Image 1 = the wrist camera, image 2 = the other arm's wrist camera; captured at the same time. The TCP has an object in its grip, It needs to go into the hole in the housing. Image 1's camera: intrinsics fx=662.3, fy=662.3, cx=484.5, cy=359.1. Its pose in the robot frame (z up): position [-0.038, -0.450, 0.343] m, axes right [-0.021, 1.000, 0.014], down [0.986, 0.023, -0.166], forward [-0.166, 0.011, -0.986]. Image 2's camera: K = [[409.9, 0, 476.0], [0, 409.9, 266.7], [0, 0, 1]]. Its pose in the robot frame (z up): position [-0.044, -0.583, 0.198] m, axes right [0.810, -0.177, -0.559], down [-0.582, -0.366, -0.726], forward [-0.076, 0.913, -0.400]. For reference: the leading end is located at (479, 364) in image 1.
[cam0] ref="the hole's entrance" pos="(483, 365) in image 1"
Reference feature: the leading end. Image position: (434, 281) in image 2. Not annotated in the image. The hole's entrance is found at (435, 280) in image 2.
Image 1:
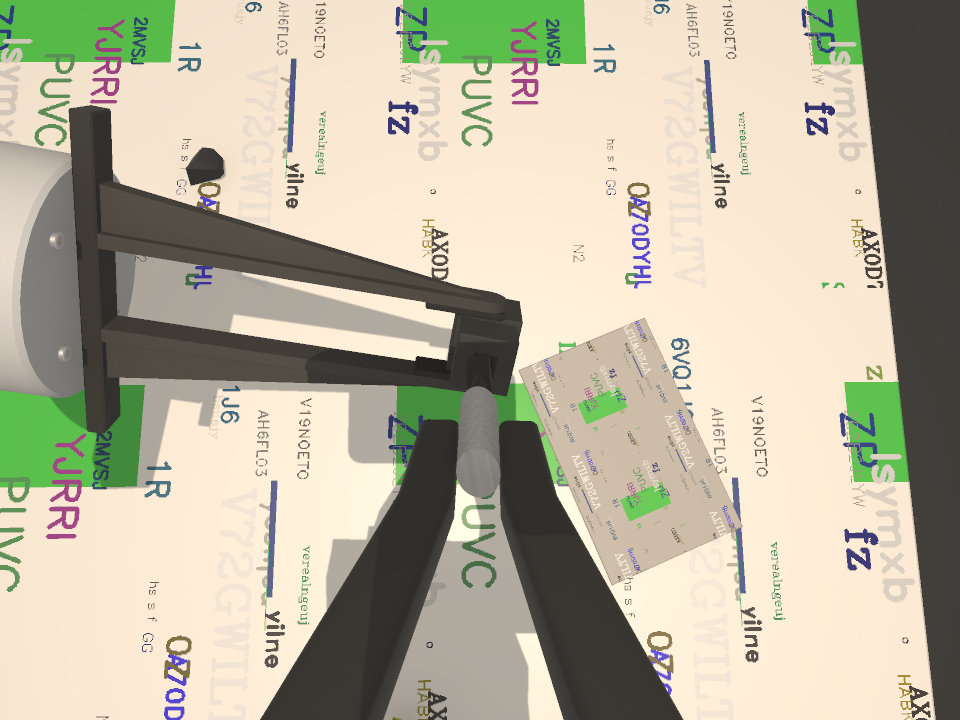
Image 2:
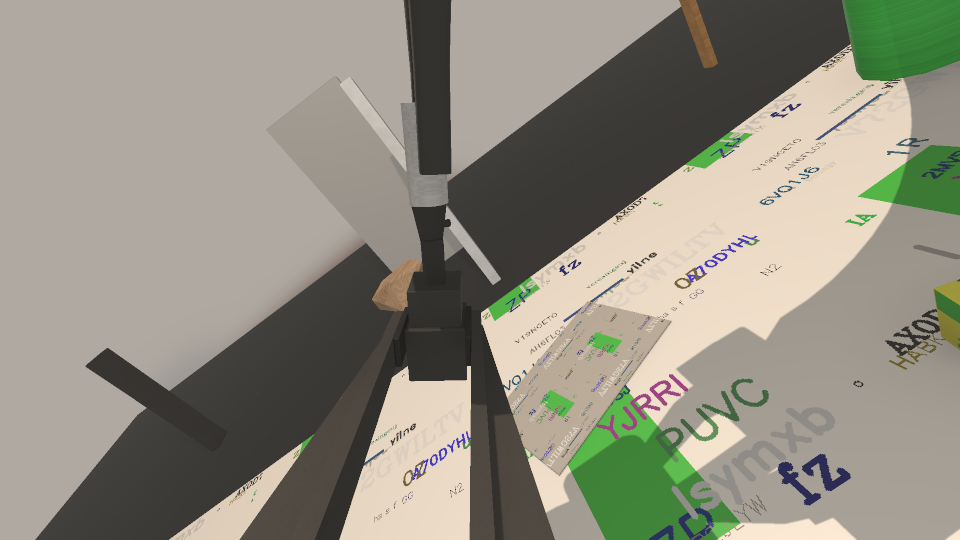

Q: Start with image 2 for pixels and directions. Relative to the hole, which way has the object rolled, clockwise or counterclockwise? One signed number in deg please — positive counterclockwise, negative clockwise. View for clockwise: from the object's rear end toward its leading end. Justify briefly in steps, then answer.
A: Across its leading end, its midline runs from (425, 282) to (443, 279)
Matched to the hole, that would run from (425, 281) to (443, 281)
So it's rolled about 19° counterclockwise
Answer: +19
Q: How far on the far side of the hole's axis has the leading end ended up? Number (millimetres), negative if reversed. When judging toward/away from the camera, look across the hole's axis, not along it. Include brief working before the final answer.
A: Image 2: leading end at (434, 281), hole at (435, 280)
Image 1: leading end at (479, 364), hole at (483, 365)
Let g be the gap along the axis, d the offset away from image 2's camera, and s the offset to the right in image 2
s ≈ -0.4 mm
In image 2 it looks -0.3 mm out along the axis: 0.92 g + 0.4 d = -0.3
In image 1 it looks -1.2 mm across the axis (right is positive): 1.0 d - 0.08 s = -1.2
Solving: g = 0.2 mm, d = -1.2 mm
Answer: -1.2
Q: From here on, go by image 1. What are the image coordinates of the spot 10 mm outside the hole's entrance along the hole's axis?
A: (483, 380)
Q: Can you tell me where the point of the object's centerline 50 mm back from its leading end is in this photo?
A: (478, 451)
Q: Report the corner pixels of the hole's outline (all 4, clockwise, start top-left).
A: (474, 352), (498, 357), (493, 378), (469, 374)
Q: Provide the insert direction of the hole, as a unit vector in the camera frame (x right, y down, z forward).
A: [0.00, -0.41, 0.91]
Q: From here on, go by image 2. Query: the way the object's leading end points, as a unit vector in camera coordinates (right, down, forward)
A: [0.03, 0.93, 0.38]
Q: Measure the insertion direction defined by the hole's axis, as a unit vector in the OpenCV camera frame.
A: [0.01, 0.93, 0.37]
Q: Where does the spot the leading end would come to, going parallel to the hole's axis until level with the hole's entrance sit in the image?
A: (434, 281)
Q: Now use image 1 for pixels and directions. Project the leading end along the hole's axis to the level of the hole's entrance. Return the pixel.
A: (479, 364)
